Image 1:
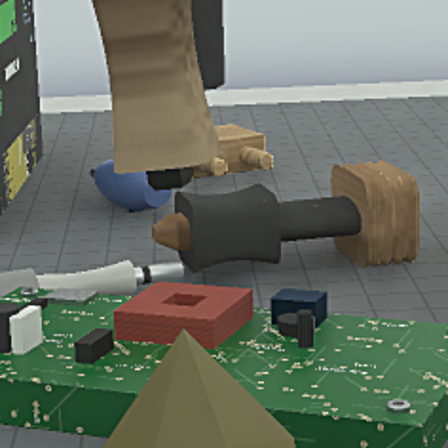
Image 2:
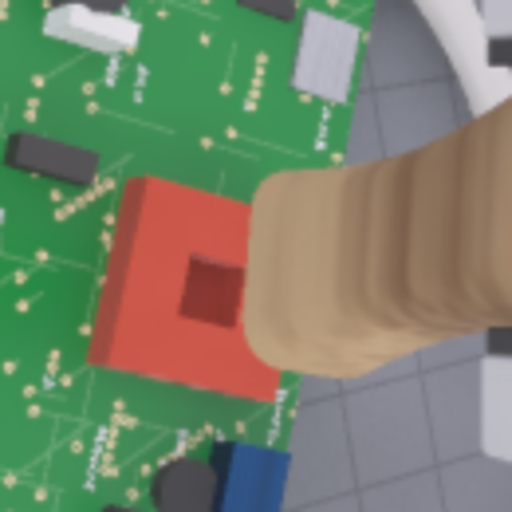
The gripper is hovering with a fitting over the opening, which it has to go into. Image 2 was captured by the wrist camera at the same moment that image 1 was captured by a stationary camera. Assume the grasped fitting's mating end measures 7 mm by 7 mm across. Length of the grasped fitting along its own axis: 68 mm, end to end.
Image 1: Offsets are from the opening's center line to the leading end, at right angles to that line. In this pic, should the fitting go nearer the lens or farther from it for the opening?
Farther
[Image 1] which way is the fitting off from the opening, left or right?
left
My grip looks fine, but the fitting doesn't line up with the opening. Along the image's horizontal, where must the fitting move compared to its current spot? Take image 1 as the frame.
To the right of it.
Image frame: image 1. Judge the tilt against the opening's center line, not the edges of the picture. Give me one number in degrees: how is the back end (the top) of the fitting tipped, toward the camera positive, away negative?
-3°
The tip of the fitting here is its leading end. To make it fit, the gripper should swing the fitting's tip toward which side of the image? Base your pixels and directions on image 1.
Left
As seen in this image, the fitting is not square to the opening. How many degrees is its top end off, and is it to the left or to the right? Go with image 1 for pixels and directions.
7 degrees, to the left
